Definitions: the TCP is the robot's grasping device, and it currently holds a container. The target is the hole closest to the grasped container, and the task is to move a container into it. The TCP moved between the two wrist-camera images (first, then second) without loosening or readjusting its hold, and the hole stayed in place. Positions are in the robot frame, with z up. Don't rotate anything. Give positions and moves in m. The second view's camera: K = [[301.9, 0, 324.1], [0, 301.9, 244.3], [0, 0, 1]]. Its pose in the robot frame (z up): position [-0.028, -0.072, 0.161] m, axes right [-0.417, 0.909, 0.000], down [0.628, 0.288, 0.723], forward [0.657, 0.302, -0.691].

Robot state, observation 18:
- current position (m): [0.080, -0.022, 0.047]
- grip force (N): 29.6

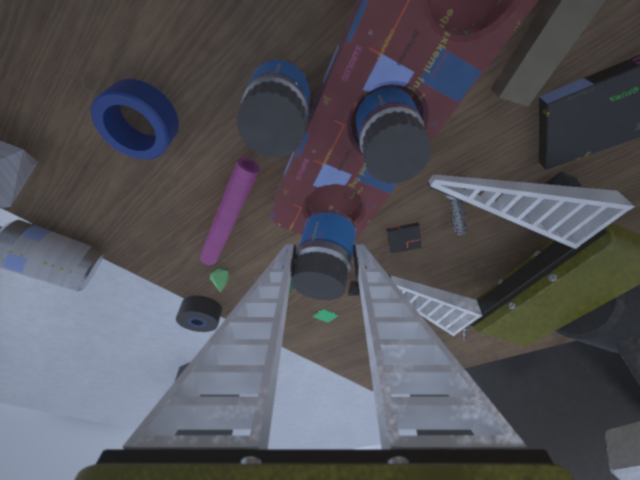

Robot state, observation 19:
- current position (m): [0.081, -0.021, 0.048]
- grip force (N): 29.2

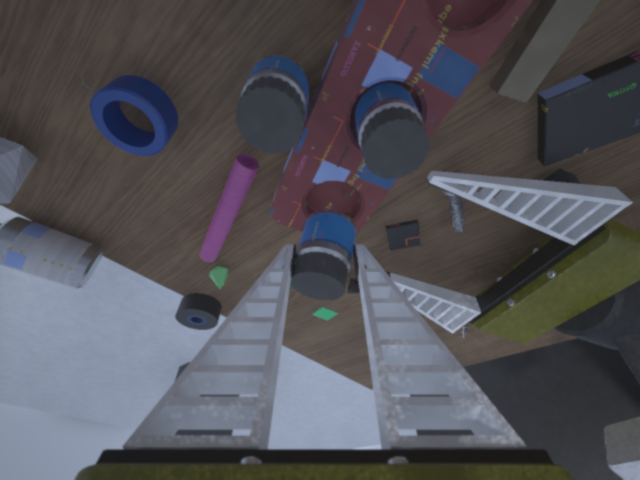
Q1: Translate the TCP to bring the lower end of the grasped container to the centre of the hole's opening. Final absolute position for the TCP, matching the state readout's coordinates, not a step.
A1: [0.080, -0.020, 0.031]
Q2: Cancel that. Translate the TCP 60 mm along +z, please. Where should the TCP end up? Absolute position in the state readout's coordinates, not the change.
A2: [0.081, -0.021, 0.108]
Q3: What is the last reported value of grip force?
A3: 29.2 N
